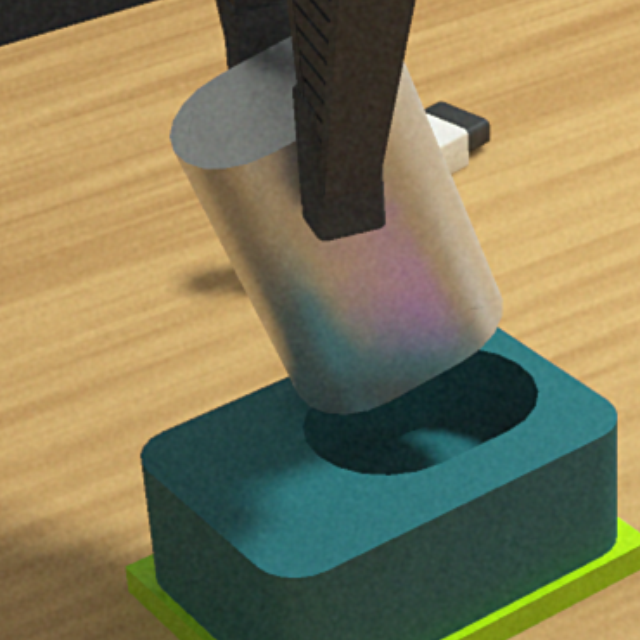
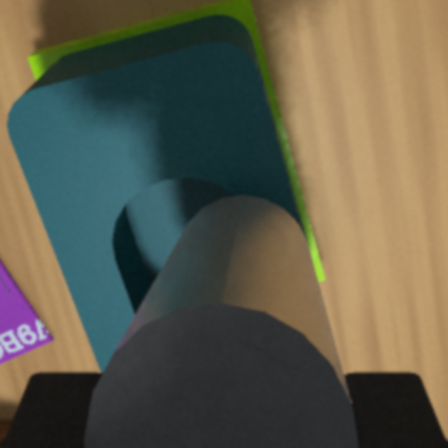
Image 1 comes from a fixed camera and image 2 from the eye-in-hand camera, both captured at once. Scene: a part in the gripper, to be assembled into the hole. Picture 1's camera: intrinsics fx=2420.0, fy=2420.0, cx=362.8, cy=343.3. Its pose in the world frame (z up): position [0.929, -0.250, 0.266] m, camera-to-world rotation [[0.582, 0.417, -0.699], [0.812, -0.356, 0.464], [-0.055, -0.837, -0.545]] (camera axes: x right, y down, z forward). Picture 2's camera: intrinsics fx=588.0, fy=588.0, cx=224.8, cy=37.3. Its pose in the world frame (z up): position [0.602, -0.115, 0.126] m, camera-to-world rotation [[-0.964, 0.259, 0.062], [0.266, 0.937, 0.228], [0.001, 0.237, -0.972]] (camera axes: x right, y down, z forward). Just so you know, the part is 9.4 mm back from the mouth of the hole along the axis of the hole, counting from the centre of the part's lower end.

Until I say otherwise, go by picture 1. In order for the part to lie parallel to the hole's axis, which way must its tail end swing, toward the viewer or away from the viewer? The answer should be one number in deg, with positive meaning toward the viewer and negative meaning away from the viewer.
-10
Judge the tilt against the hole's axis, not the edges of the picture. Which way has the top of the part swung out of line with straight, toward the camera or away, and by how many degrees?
Toward the camera, 10°
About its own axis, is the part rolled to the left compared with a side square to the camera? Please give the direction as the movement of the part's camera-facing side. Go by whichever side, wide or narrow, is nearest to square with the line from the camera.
no
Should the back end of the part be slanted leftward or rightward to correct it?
It should be slanted rightward.
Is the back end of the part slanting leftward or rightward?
It slants leftward.
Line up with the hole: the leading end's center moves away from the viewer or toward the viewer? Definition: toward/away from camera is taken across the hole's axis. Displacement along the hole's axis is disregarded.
toward
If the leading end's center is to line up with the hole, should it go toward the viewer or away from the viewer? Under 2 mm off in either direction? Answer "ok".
toward
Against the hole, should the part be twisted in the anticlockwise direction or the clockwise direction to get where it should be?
anticlockwise
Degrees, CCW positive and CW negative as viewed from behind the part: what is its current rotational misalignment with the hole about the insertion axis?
-15°
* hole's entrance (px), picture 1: (421, 409)
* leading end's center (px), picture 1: (397, 339)
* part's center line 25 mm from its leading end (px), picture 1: (353, 243)
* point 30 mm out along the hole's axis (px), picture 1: (414, 269)
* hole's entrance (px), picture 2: (195, 273)
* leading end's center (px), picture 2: (242, 300)
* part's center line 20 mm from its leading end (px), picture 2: (238, 343)
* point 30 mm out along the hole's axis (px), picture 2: (186, 384)
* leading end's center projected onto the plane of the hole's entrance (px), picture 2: (241, 272)
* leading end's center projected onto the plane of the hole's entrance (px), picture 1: (399, 381)
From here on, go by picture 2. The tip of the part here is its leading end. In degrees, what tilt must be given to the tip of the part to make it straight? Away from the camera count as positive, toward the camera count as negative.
-18°
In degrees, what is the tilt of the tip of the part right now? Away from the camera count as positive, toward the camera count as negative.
+18°
